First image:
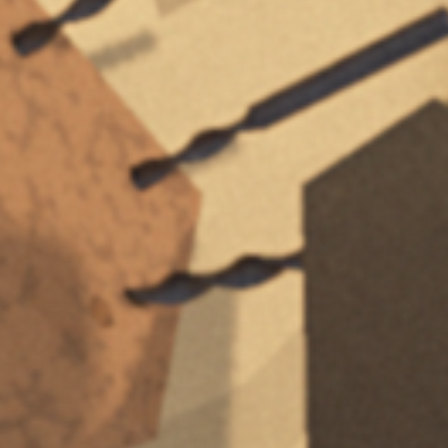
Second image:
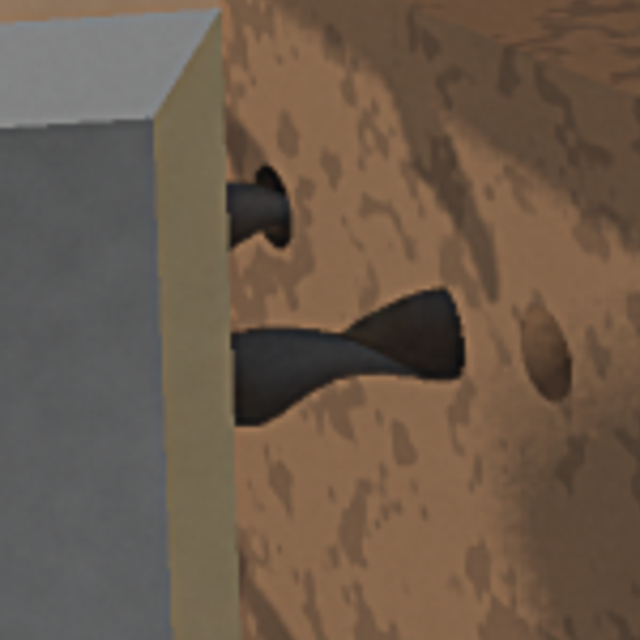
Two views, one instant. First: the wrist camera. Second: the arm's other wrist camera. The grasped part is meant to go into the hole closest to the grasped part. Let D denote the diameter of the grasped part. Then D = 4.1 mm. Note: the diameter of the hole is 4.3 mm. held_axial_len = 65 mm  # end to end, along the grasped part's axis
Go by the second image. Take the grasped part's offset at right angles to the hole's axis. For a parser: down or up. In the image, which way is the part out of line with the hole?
up
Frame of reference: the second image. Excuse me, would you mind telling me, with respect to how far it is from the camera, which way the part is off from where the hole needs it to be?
Too far from the camera
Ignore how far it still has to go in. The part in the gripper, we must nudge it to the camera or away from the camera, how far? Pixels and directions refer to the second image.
To the camera, 1 mm.
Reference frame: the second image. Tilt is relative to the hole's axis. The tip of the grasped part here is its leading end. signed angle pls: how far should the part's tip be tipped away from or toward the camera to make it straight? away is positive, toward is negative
-11.2°
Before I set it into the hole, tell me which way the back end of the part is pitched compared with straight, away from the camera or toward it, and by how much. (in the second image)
Toward the camera by 11.2°
